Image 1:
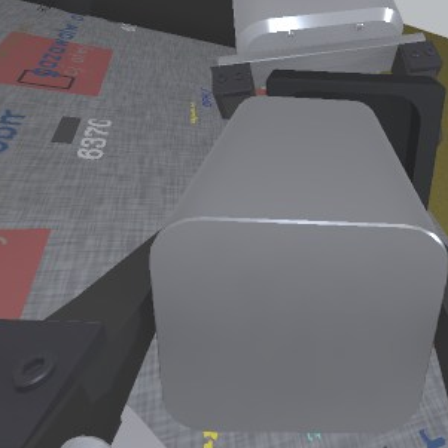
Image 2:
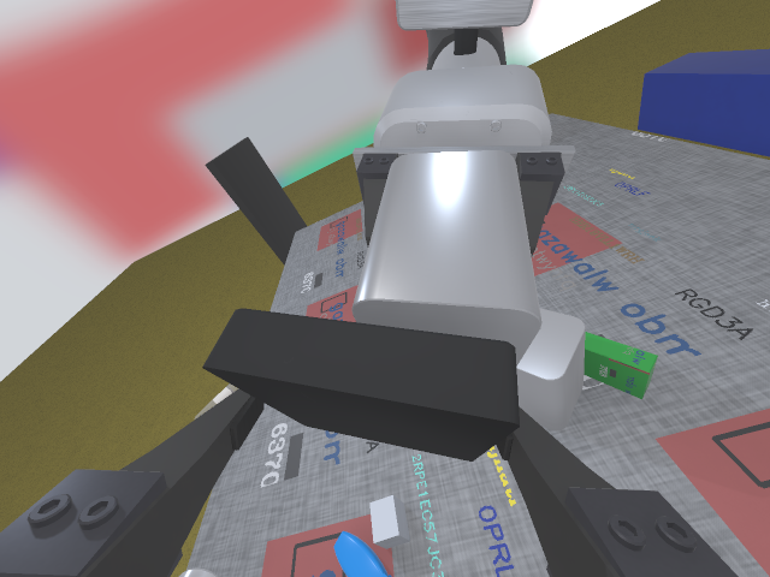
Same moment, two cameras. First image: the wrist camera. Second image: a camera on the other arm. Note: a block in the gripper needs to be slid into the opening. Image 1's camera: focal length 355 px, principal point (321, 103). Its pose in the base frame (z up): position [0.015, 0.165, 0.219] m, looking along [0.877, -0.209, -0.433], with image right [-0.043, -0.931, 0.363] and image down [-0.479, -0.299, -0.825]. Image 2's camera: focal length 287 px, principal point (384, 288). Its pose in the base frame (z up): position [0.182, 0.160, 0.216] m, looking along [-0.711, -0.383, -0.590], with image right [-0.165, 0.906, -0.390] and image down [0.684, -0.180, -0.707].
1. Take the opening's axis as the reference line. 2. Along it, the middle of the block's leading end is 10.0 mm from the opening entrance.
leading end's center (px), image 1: (303, 163)
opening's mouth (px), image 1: (345, 160)
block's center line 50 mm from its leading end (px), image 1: (300, 254)
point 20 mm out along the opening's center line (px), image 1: (348, 184)
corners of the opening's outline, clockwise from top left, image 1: (275, 89), (424, 96), (407, 222), (275, 217)
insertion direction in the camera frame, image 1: [0.00, -0.30, 0.95]
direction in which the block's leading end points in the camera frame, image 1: [-0.03, -0.30, 0.95]
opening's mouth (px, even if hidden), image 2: (385, 370)
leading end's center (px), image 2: (439, 346)
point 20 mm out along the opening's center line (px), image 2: (395, 318)
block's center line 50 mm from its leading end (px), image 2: (446, 239)
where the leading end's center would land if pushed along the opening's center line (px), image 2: (436, 376)
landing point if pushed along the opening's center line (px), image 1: (305, 152)
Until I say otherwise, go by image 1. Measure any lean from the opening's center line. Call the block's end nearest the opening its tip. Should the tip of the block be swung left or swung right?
It should be swung right.
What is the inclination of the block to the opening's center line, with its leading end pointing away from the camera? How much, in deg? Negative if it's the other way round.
0
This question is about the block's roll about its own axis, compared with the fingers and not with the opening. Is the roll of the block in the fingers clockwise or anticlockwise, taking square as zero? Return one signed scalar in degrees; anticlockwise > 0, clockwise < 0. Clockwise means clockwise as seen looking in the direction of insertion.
-1
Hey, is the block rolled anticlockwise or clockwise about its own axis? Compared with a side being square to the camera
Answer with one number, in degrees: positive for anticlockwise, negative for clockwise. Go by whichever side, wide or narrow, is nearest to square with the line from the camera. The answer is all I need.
-1
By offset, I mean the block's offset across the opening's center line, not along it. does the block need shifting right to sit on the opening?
yes
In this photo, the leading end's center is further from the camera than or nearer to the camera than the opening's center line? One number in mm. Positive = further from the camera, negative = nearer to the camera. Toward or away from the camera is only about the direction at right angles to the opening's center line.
-3.9
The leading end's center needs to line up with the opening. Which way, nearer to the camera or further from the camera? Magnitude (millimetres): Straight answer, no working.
further, 3.9 mm
